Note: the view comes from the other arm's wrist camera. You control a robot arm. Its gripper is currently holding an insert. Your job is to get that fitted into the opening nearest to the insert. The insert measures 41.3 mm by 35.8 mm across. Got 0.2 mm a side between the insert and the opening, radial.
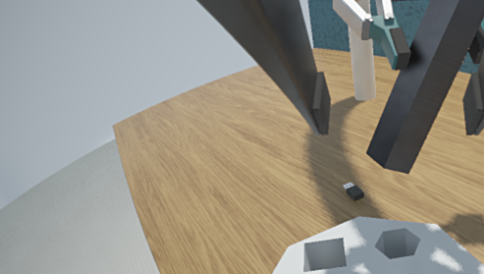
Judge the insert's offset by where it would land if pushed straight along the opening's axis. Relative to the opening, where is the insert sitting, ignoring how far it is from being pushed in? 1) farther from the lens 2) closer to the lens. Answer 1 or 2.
1
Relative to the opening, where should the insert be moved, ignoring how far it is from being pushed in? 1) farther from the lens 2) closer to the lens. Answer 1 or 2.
2
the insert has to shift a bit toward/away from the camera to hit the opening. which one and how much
toward, 10.8 mm
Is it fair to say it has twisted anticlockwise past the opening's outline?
Yes
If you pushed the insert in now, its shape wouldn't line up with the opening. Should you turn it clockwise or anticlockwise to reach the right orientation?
Turn it clockwise.
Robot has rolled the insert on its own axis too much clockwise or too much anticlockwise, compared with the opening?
anticlockwise
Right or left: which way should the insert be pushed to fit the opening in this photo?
It should be pushed to the right.
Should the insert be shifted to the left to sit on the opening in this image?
No
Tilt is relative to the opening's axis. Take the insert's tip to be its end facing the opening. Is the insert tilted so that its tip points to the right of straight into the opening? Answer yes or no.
no
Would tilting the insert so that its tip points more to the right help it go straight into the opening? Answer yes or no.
yes
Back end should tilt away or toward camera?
toward
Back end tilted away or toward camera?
away
